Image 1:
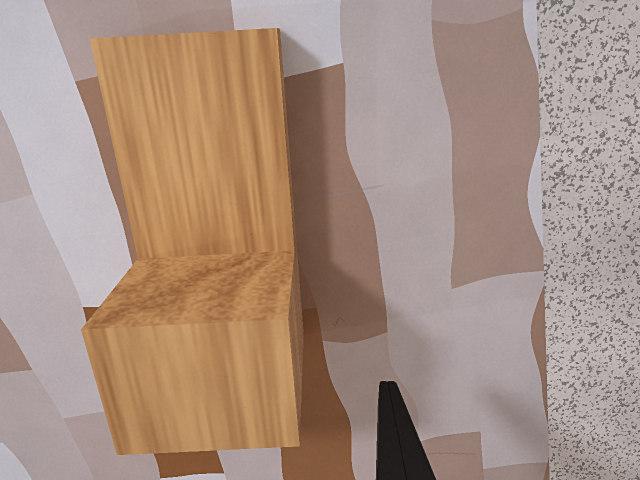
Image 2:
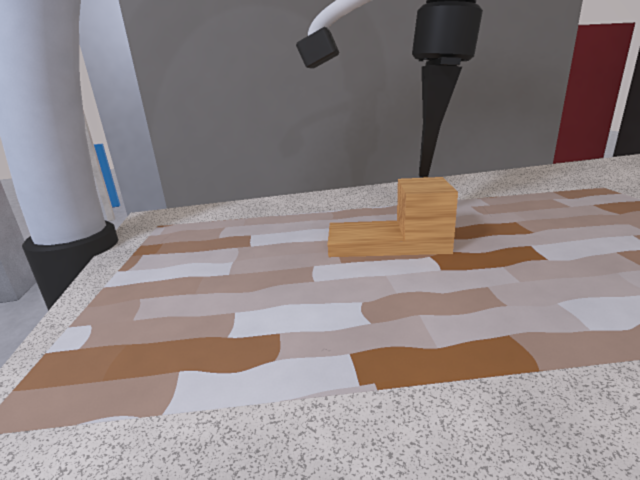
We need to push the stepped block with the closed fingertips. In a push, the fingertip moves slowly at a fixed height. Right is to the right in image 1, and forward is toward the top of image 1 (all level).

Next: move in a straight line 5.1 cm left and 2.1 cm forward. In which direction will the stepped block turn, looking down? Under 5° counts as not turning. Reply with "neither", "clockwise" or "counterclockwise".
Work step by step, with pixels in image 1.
The push goes from (386, 390) to (215, 334).
In image 1, it goes mostly left.
The center of mass is at (213, 281). Projected to the push's height, it's at (193, 329).
The push's line passes through the center of mass.
Pushing left, through the center of mass, slides it with almost no turn.
Answer: neither
